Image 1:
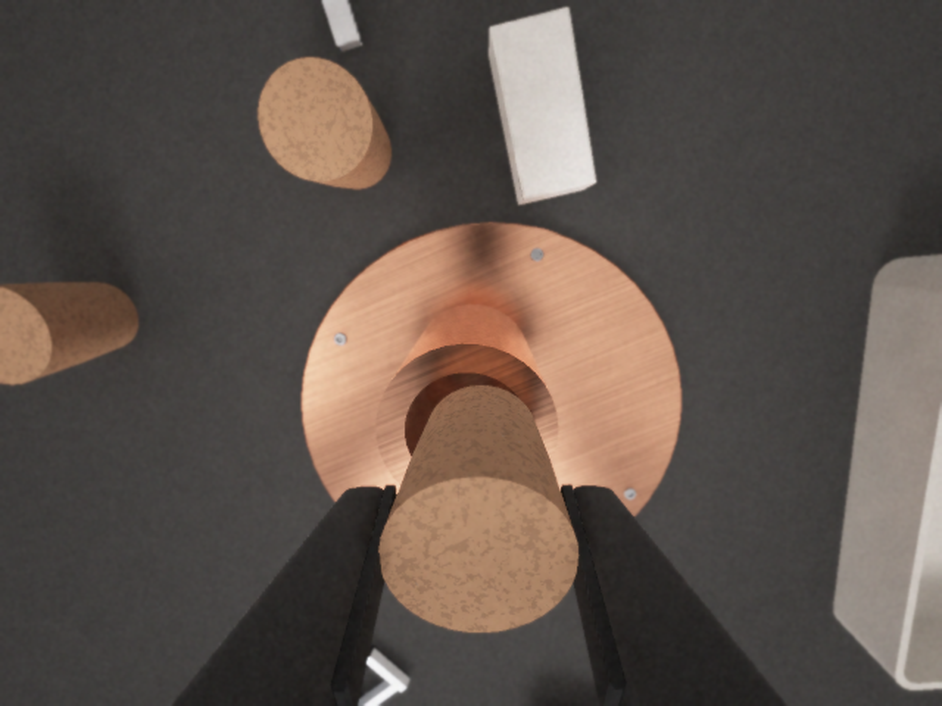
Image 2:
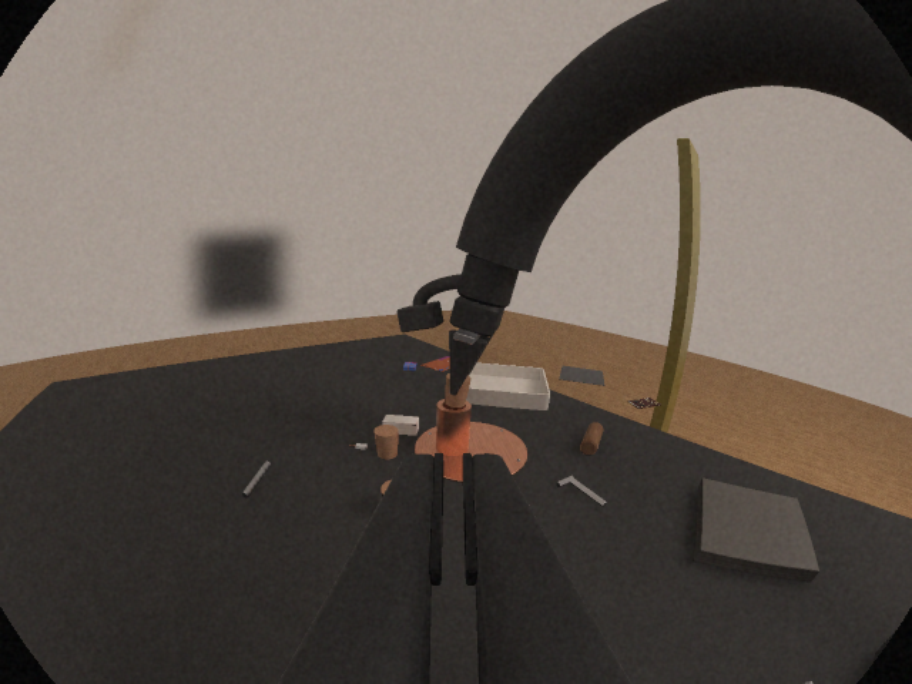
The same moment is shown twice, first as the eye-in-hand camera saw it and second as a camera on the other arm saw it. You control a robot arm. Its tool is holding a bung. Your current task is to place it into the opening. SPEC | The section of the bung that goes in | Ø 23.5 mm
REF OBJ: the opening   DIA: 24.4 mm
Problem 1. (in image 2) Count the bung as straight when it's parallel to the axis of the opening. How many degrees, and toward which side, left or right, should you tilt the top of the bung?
5 degrees, left
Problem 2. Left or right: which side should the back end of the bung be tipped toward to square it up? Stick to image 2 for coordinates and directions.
Left
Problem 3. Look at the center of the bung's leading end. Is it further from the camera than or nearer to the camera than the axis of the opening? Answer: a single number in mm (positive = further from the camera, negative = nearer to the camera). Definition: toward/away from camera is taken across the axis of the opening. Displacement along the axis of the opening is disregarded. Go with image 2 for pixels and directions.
2.7
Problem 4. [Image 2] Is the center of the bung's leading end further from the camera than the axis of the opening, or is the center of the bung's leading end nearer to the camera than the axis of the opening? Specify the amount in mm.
further, 2.7 mm
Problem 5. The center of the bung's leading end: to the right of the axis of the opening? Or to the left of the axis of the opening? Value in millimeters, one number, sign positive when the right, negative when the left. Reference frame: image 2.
0.7
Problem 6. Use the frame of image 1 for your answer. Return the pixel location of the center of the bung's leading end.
[481, 435]
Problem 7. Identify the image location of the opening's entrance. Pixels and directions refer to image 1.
[467, 432]
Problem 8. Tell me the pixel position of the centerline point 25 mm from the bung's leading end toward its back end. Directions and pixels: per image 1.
[479, 536]
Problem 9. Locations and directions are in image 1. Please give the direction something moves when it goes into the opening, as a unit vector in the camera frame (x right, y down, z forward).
[0.00, -0.22, 0.97]
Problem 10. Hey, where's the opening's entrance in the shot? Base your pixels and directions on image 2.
[454, 405]
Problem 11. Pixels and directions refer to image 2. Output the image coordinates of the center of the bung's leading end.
[454, 402]
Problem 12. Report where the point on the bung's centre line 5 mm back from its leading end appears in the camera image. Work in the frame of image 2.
[455, 398]
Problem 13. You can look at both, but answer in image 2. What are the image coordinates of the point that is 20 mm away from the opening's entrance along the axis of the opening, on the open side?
[454, 387]
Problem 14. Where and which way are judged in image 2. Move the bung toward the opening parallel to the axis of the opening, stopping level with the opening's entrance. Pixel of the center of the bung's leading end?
[454, 403]
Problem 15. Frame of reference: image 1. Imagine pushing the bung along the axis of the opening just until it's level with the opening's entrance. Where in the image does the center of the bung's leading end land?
[481, 432]
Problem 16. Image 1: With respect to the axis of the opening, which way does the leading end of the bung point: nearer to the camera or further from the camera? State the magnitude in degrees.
nearer, 6°
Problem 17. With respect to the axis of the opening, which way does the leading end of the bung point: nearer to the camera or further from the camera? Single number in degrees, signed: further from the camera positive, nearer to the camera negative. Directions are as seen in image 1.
-6
